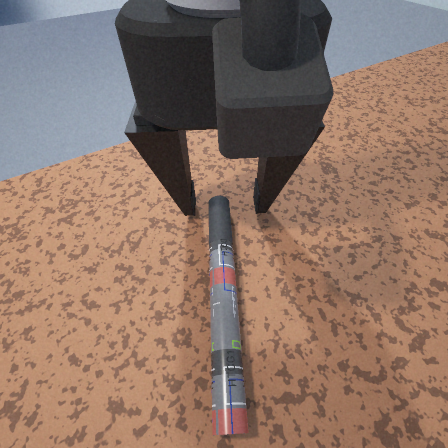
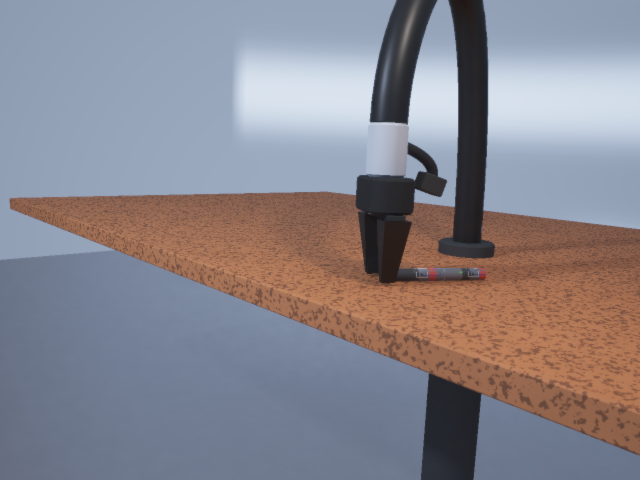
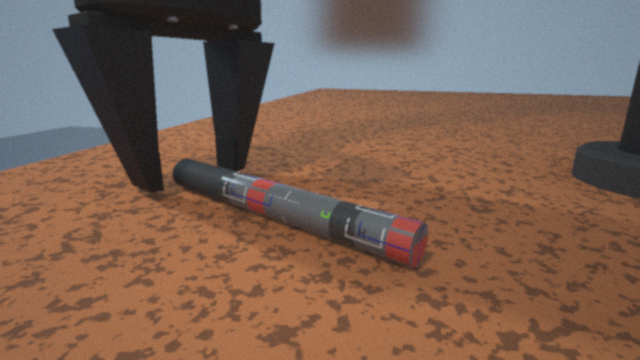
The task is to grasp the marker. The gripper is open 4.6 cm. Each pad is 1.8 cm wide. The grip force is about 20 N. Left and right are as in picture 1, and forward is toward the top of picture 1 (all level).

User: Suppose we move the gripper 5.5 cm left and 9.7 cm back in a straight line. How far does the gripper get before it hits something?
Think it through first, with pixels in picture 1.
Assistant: Path of the gripper's tip: [225, 206] to [127, 335]
Height above the table: 0.4 cm to 0.4 cm
After 3.7 cm, a finger hits the marker at [232, 245].
Answer: About 3.7 cm
